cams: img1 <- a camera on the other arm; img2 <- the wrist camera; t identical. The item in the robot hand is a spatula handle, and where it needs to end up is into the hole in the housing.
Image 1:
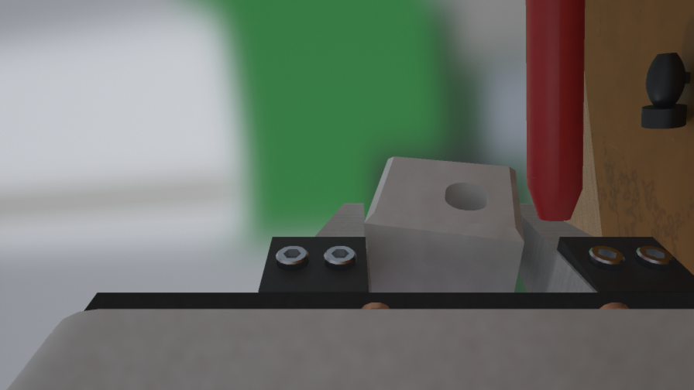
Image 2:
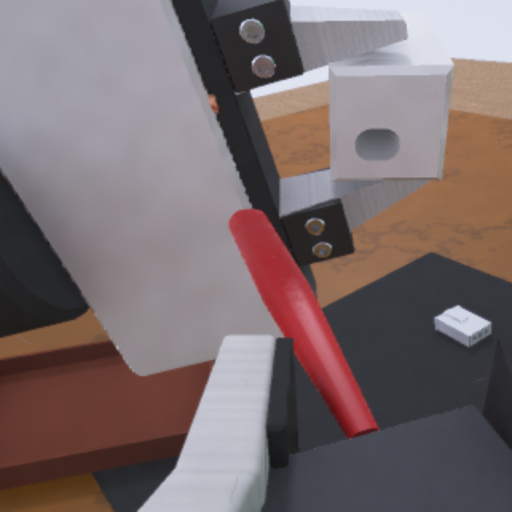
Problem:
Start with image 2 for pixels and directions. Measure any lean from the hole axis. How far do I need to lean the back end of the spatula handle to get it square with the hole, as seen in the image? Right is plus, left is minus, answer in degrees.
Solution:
-19°

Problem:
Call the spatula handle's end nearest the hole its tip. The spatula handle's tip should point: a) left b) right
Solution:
b

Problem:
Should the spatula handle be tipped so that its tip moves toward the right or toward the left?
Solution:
Its tip should move toward the right.

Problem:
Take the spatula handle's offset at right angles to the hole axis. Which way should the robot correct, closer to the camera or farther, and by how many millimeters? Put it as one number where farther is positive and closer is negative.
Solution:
-12.8 mm

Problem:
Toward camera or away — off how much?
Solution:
12.8 mm away from the camera.

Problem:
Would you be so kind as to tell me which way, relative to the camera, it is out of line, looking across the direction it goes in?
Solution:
Away from the camera

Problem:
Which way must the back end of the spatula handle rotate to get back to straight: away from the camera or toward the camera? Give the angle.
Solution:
Away from the camera, 10°

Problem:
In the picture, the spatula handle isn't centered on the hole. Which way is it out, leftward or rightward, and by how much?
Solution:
Leftward, 30.9 mm

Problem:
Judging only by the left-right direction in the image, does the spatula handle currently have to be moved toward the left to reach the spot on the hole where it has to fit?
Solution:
No
